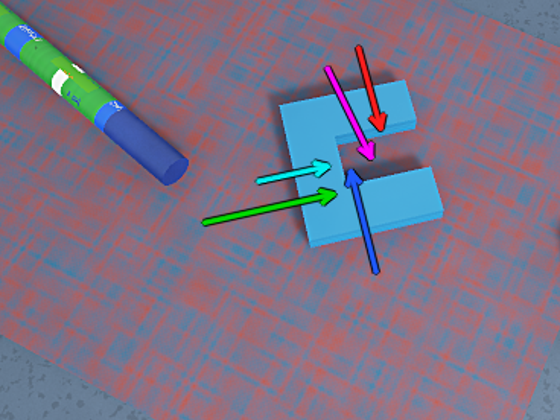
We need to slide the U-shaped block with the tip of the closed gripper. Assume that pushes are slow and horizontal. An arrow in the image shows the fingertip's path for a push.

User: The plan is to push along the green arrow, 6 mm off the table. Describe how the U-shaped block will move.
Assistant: It slides, and turns counterclockwise by about 15° (seen from above).
